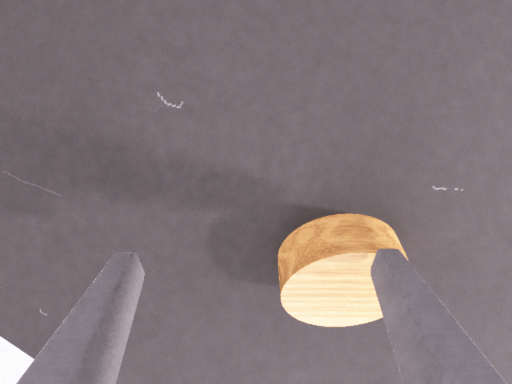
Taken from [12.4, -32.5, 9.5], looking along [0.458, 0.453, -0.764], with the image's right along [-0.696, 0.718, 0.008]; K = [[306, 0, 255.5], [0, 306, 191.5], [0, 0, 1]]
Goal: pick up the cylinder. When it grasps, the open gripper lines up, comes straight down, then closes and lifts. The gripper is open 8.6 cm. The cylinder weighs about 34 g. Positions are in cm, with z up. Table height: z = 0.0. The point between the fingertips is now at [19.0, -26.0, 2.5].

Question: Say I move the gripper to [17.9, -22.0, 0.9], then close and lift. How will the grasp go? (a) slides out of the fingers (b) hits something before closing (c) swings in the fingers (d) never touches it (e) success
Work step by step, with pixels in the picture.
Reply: Open fingertips: [240, 259] and [430, 256]
Their height above the table: 0.9 cm
Way in: clear.
The fingers overlap it by 1.3 cm from their tips.
Width at the pads: 5.7 cm
Once gripped, the pads press on it about 5° from head-on.
Weight: about 34 g
Center of mass: [341, 274], 1.0 cm horizontally from the middle of where it's gripped
The pads can hold that.
Answer: e
